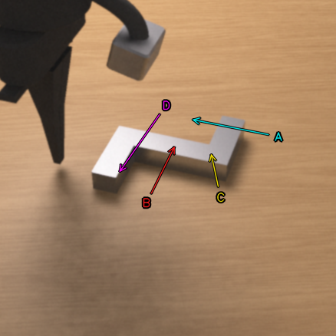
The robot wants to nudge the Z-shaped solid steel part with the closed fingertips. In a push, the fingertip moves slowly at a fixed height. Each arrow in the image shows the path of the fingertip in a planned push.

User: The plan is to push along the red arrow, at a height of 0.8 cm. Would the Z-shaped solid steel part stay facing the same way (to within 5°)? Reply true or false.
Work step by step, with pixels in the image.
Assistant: The push goes from (151, 193) to (174, 147).
In the image, it goes mostly up.
The center of mass is at (171, 153).
The push's line passes through the center of mass.
Pushing up, through the center of mass, slides it with almost no turn.
Answer: true
